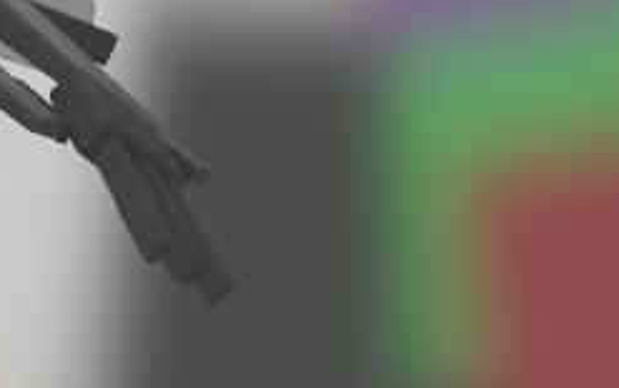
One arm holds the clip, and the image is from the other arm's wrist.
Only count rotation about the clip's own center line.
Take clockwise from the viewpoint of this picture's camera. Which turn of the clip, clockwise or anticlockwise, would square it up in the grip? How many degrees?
anticlockwise, 16 degrees
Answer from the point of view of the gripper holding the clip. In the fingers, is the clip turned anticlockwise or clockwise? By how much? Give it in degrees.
anticlockwise, 16 degrees
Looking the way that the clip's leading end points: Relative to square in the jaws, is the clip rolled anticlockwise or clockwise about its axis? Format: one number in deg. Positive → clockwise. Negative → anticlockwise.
-16
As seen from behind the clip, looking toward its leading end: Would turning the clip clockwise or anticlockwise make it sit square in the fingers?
clockwise
